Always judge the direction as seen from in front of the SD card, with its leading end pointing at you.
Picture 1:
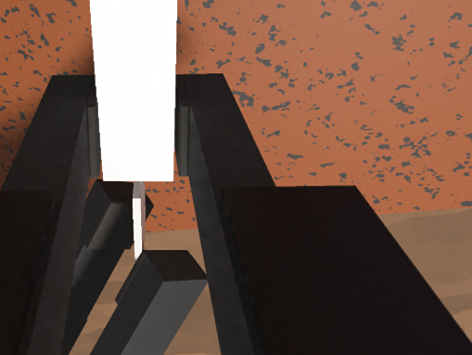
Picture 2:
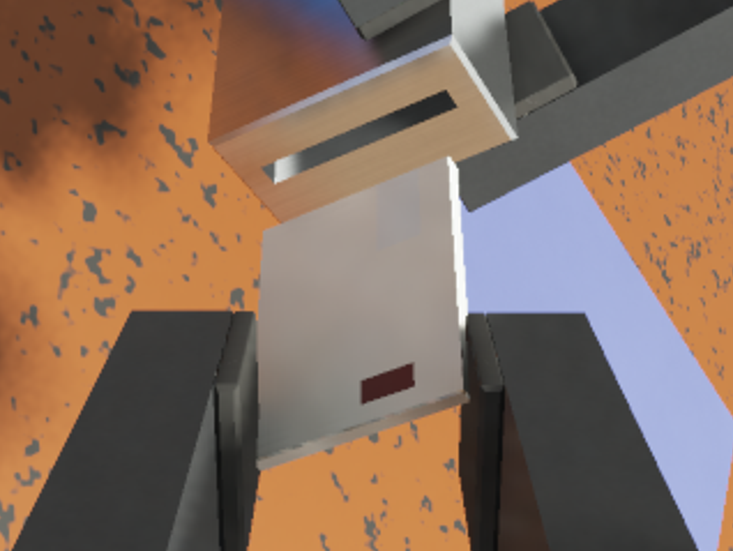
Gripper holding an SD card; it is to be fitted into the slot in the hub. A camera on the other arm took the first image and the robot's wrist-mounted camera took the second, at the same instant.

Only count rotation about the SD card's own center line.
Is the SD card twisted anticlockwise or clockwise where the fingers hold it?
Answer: Clockwise

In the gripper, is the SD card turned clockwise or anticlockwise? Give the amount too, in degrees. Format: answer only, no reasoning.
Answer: Clockwise, 30 degrees
